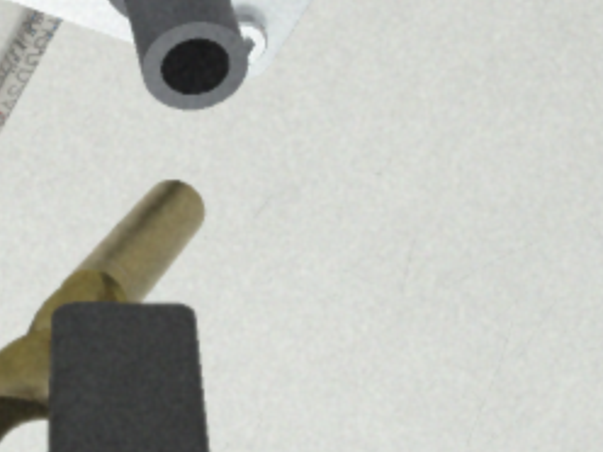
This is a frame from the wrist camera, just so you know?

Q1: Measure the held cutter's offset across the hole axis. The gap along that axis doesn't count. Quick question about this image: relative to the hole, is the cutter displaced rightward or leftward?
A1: It's displaced leftward.
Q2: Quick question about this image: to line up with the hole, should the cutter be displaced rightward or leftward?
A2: It should be displaced rightward.
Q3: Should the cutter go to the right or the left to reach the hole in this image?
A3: The right
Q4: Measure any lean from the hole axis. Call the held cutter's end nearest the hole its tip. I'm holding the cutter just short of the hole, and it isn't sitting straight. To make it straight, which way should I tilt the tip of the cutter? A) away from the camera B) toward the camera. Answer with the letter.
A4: B
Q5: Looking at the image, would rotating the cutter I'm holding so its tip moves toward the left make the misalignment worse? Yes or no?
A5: No
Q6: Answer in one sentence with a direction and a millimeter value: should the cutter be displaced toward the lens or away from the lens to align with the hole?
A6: It should be displaced 2.4 mm toward the lens.
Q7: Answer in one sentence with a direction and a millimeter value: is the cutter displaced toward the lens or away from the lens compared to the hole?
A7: It is displaced 2.4 mm away from the lens.
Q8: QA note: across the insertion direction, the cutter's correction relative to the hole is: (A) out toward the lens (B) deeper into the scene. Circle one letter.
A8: A
